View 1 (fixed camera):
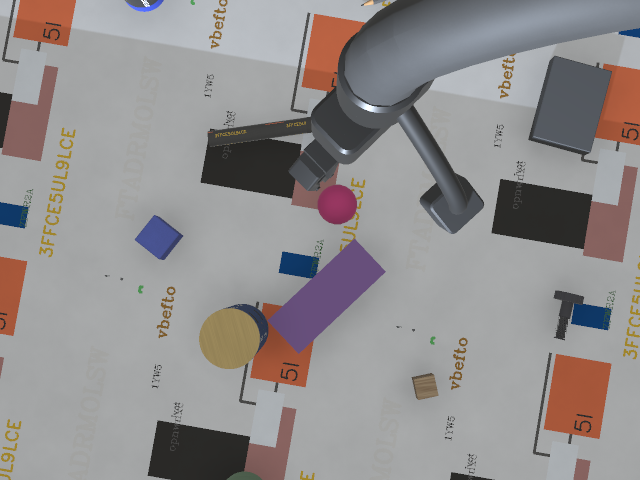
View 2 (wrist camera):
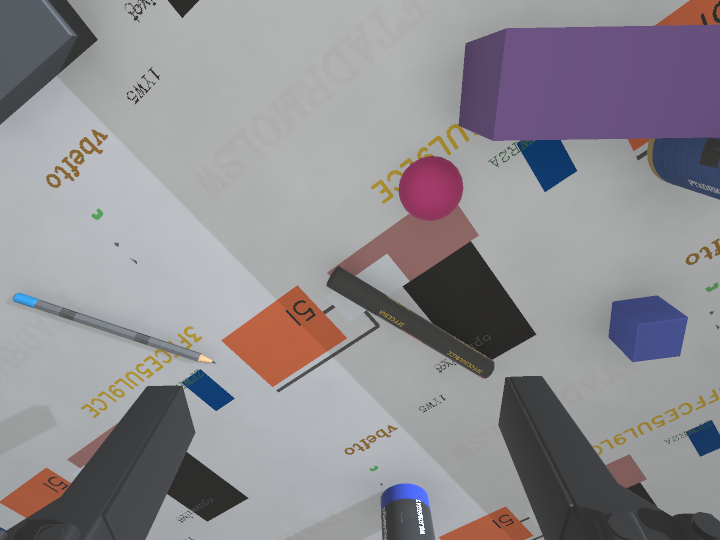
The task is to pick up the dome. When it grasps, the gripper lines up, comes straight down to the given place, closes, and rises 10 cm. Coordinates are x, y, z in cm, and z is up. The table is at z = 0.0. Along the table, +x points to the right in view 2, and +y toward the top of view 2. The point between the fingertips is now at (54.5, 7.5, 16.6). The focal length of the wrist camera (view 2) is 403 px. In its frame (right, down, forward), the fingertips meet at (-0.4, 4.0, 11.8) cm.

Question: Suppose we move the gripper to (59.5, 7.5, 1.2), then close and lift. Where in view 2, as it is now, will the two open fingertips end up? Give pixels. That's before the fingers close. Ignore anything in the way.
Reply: (360, 232) and (503, 228)

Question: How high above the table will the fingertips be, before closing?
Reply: 1.2 cm

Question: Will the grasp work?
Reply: No
